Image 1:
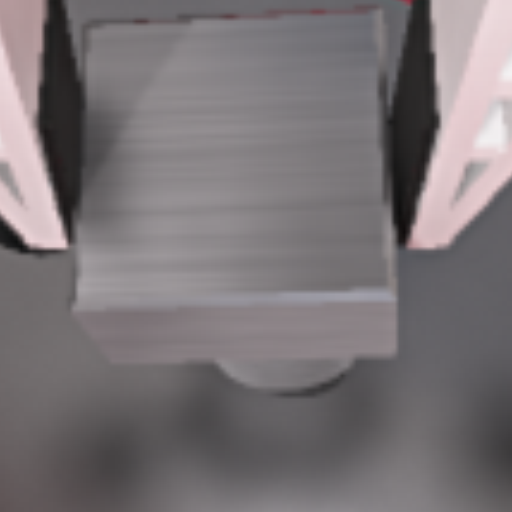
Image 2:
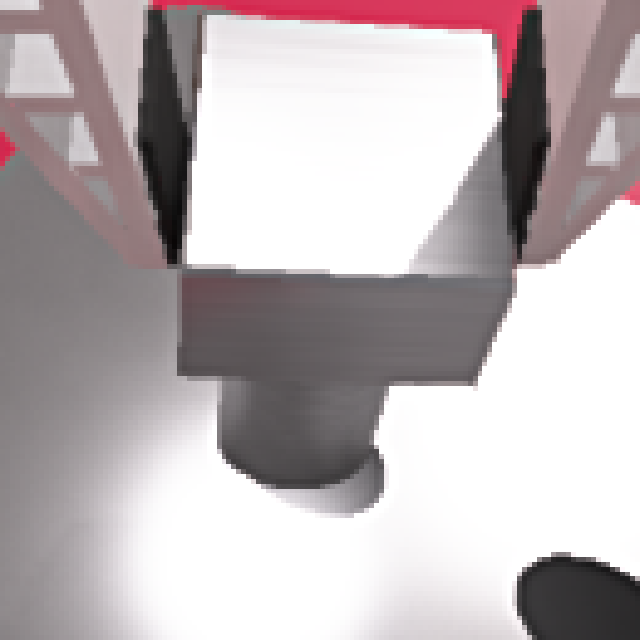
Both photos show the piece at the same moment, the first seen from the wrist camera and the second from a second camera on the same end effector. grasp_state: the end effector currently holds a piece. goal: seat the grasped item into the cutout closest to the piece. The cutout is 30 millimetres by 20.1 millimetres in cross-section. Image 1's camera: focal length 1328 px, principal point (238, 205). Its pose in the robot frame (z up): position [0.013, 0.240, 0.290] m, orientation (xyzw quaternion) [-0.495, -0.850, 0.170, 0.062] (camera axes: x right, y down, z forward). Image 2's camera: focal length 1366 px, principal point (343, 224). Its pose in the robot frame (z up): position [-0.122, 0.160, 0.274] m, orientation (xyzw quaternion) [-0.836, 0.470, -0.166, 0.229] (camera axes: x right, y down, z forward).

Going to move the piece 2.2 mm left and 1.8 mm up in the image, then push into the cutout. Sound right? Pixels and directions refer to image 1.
Not yet. Swing the piece's top 2 deg right, pivoting on its tip. Twist it 30 deg clockwise, as seen from its top. Then make that move, and guide it straight in.
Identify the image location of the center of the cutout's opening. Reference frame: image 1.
(272, 336)
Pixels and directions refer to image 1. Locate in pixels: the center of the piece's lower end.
(284, 344)
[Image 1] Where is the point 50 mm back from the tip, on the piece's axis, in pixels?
(260, 256)
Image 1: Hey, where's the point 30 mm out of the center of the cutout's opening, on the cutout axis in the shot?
(265, 288)
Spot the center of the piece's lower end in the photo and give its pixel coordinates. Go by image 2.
(293, 442)
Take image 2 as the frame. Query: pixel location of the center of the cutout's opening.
(306, 454)
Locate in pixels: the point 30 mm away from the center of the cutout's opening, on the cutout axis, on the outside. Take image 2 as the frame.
(314, 377)
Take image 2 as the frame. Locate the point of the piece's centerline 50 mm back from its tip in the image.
(320, 303)
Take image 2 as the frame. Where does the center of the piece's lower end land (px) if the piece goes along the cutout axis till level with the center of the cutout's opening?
(293, 444)
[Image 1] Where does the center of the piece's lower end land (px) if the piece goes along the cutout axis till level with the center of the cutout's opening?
(285, 345)
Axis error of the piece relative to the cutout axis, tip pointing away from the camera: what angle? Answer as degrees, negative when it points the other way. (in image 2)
0
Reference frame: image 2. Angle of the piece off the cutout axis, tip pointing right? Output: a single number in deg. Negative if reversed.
-2
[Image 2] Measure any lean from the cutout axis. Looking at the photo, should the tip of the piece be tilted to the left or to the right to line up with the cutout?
To the right.
